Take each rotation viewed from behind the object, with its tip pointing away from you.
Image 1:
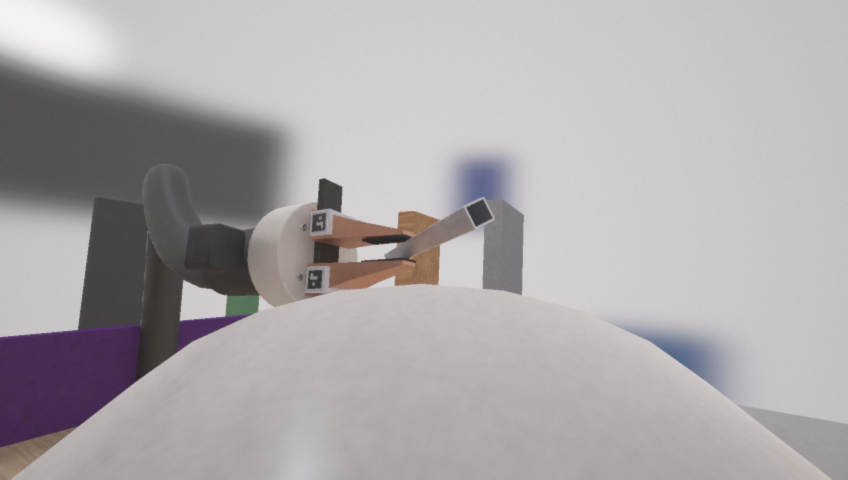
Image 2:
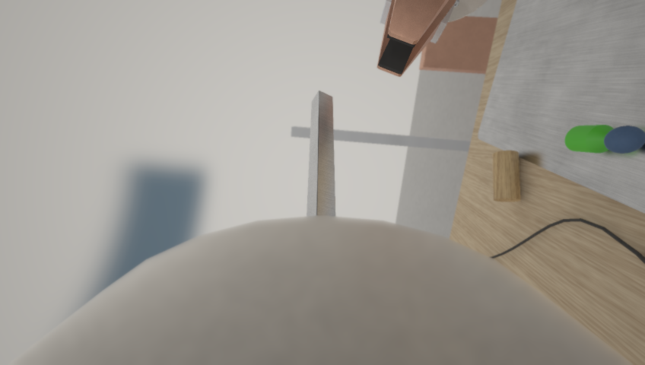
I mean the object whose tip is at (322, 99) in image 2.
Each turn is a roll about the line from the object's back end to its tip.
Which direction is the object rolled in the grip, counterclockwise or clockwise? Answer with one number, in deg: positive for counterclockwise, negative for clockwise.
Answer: -29
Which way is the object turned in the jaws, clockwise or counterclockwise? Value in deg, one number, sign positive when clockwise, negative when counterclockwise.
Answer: 29
